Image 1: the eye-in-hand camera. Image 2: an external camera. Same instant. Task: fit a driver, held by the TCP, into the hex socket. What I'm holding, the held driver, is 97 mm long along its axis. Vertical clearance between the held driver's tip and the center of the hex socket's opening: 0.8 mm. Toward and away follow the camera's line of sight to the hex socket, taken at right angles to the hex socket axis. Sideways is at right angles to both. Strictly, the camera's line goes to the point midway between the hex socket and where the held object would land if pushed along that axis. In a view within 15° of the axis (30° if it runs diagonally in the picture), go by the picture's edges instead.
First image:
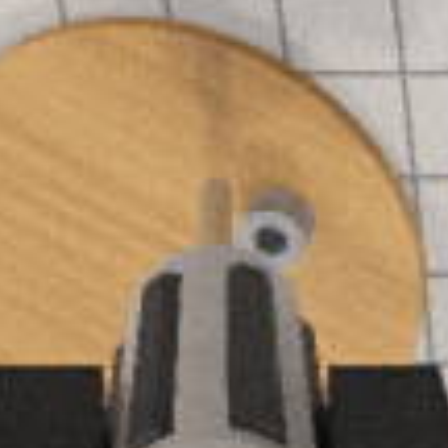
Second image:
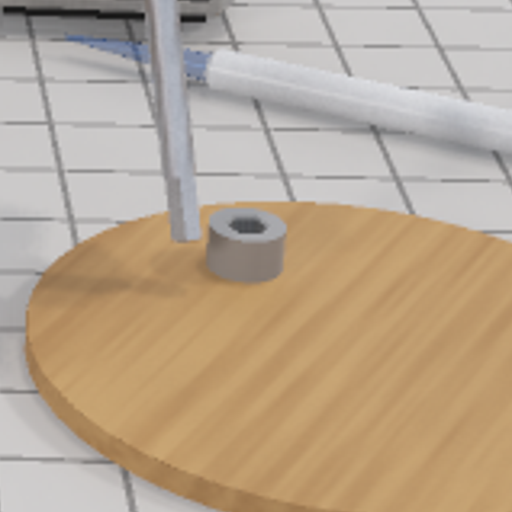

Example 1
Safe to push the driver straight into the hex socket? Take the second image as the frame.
Not yet. Swing the driver's rear end 10° right and 17° closer to the camera, pivoting on its leading end. Twist it 24° clockwise, as seen from its rear end. Move the driver 8.6 mm right and 8.9 mm farther from the camera. Then push it straight in.
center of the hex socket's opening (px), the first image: x=270, y=242
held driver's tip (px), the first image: x=215, y=188
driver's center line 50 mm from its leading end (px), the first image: x=215, y=330
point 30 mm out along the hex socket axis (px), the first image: x=214, y=352
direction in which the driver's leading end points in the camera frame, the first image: [0.00, -0.34, 0.94]
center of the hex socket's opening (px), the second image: x=247, y=224
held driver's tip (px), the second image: x=186, y=240
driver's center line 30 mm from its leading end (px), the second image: x=165, y=44
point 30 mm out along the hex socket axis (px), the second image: x=263, y=45
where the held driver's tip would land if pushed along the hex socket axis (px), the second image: x=186, y=244
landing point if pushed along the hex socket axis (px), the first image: x=217, y=186
